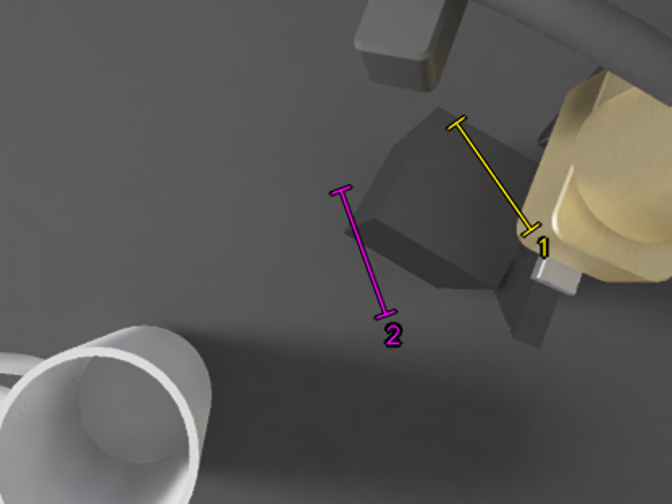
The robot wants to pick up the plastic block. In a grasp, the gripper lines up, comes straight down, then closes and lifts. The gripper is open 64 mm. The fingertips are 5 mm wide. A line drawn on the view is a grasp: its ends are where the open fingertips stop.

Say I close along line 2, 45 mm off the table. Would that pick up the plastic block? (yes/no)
no
